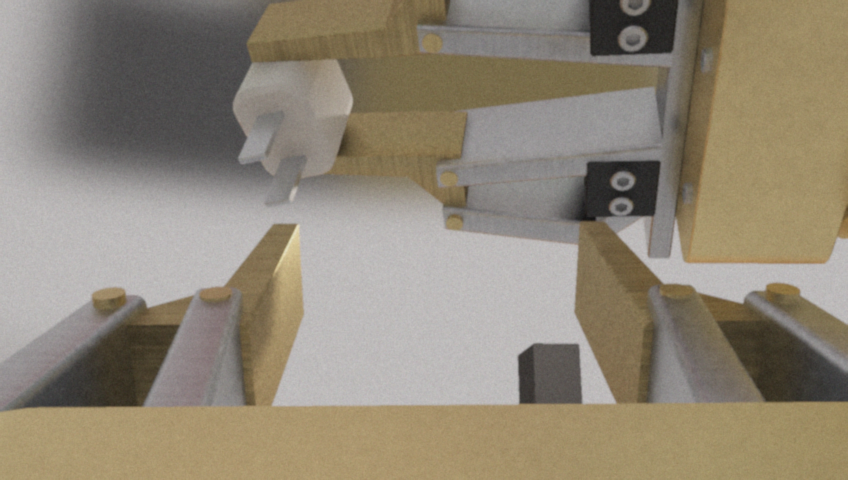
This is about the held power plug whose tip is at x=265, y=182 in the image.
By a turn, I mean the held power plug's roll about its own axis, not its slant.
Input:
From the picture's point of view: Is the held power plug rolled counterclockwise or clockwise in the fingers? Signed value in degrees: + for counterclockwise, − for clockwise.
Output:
11
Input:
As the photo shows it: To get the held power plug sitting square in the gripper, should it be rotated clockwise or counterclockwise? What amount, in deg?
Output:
clockwise, 11°
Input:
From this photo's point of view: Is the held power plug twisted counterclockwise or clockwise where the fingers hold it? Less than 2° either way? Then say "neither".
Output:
counterclockwise
